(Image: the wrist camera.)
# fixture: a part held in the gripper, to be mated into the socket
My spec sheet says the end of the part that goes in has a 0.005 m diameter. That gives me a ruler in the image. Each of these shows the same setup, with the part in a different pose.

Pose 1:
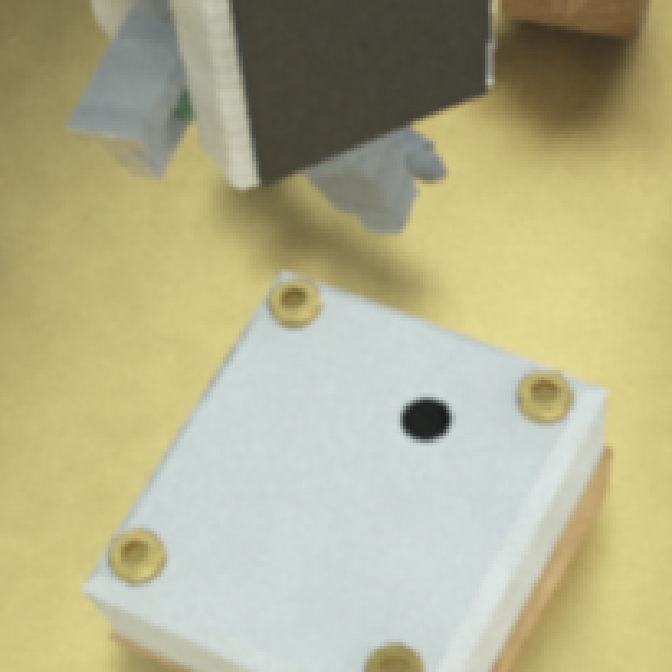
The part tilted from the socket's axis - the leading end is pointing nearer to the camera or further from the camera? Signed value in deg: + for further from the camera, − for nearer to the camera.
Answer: 6.9
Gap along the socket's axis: 3.0 cm

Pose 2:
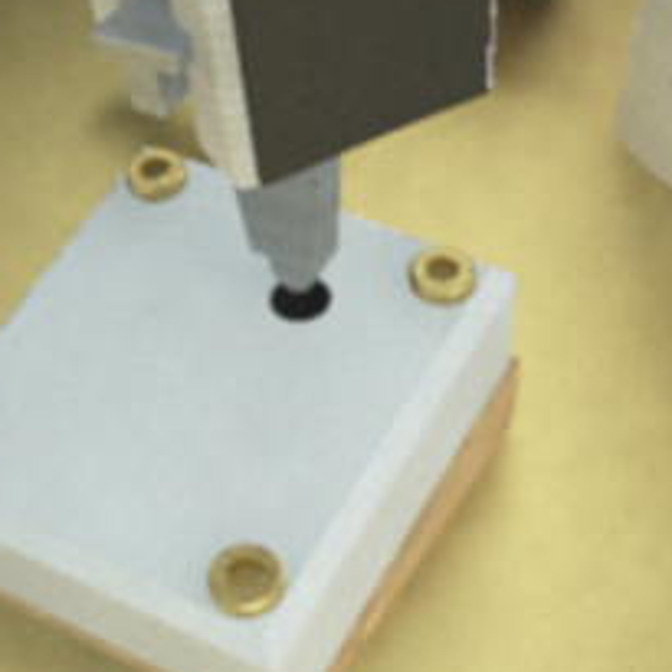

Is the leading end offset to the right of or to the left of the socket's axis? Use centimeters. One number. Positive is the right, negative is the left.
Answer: 0.0

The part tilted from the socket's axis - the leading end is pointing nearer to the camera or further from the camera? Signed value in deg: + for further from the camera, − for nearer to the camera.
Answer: 0.0
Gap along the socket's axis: 0.3 cm

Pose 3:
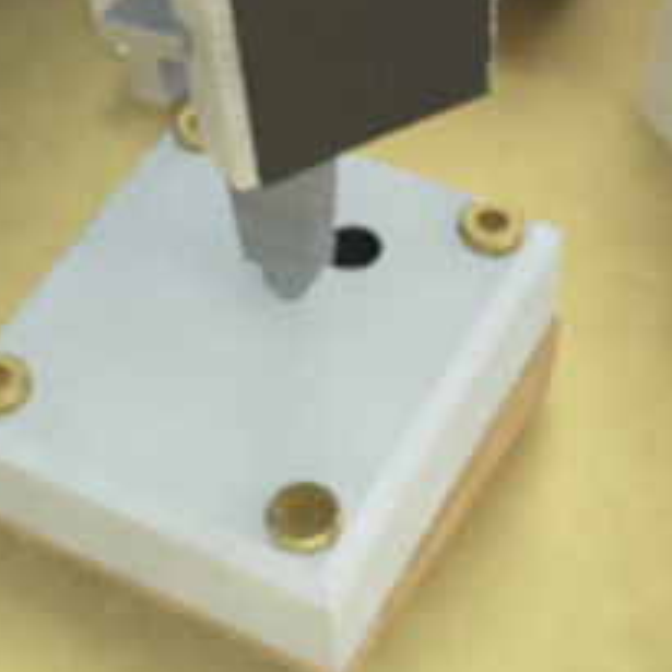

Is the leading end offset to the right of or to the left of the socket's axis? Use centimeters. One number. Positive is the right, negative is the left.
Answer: -0.6

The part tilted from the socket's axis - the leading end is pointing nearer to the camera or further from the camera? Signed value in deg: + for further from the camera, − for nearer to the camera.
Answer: -2.1
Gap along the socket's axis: 0.1 cm

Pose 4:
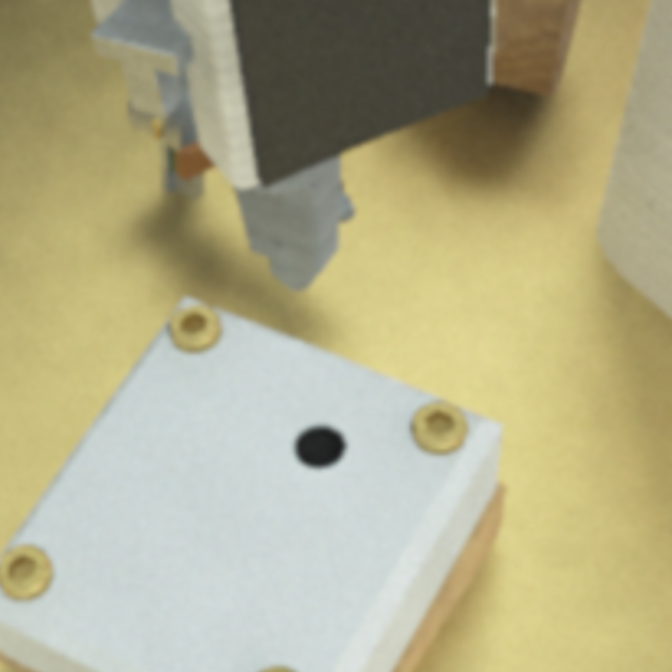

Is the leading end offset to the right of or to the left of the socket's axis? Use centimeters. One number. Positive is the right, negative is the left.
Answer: 0.0

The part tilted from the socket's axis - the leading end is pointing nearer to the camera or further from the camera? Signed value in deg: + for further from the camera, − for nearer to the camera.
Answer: 0.0
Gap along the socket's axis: 3.0 cm

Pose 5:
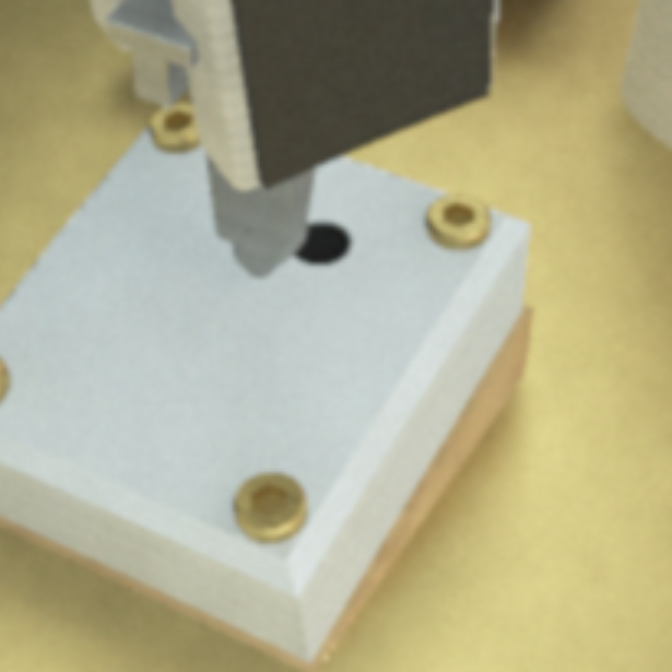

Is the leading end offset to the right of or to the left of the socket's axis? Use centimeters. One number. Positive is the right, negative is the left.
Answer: -0.6

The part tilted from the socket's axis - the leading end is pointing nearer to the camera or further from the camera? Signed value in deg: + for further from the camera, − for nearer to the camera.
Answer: 2.3
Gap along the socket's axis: 0.3 cm

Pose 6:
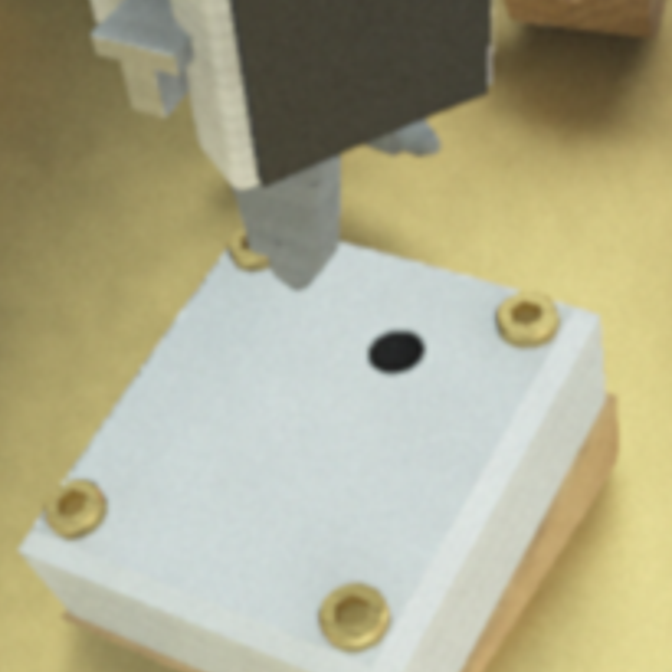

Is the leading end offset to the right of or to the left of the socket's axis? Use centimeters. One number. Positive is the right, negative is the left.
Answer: -0.7

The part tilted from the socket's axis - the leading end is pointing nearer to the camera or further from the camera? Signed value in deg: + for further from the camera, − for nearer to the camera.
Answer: 5.0
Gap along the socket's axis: 1.3 cm

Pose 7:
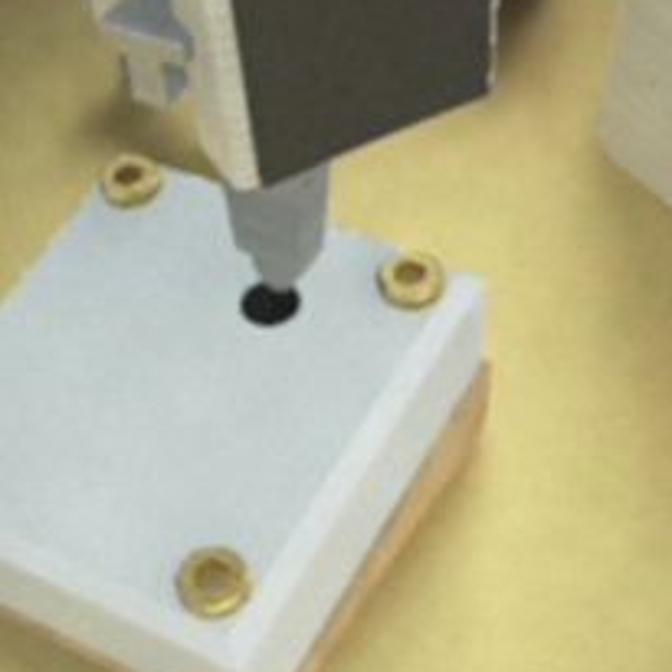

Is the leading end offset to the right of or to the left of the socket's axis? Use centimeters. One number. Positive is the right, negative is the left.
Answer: 0.1

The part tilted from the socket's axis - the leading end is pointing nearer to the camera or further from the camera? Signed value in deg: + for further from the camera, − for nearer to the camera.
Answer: -0.1
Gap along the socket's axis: 0.4 cm

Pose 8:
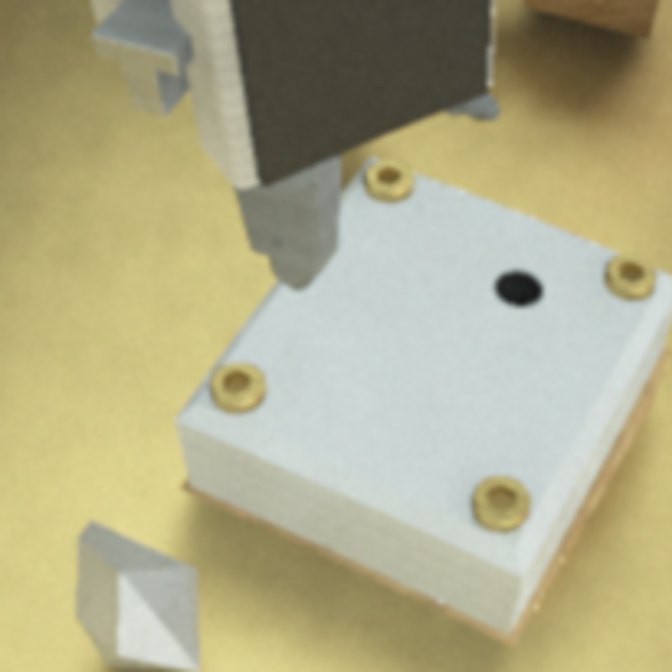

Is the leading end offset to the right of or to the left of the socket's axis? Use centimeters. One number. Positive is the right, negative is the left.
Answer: -2.3

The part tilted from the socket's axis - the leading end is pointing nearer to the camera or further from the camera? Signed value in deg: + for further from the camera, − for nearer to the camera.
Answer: 1.0
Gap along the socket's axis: 2.6 cm
